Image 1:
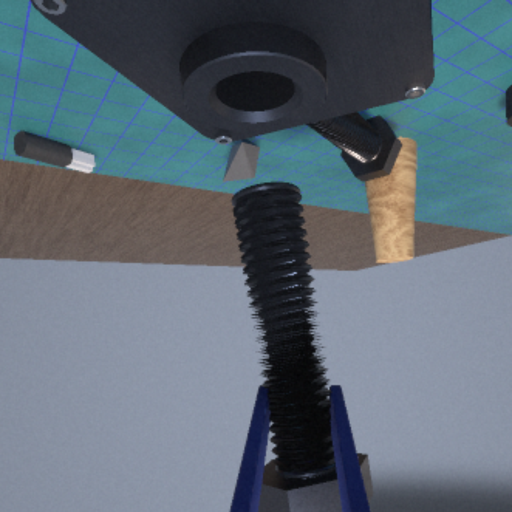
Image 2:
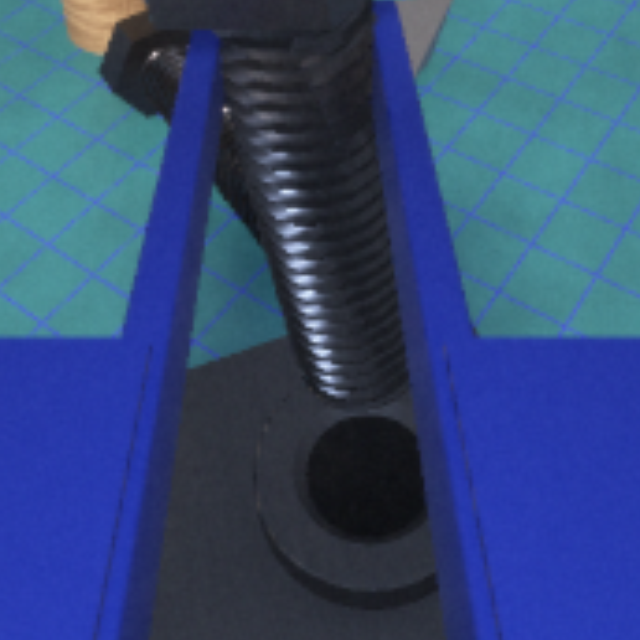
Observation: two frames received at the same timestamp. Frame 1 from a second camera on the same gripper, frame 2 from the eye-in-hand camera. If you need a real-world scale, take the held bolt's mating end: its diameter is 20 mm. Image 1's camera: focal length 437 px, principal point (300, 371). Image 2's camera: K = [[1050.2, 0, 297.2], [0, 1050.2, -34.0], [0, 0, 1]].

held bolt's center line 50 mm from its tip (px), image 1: (294, 373)
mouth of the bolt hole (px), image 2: (368, 466)
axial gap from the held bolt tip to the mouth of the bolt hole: 22 mm
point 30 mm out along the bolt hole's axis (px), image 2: (361, 354)

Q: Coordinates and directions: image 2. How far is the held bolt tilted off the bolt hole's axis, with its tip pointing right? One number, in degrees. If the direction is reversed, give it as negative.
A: 5
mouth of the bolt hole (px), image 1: (256, 99)
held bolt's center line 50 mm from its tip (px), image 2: (311, 118)
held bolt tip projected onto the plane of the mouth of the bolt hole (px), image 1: (259, 109)
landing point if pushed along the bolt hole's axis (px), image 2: (365, 435)

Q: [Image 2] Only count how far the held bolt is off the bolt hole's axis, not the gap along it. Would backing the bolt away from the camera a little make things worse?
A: Yes

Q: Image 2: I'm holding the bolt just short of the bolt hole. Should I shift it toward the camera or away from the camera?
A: I should shift it toward the camera.
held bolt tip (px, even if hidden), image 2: (359, 354)
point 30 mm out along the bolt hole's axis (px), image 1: (265, 218)
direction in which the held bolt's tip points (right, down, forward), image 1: [-0.16, -0.98, -0.08]
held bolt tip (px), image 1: (265, 194)
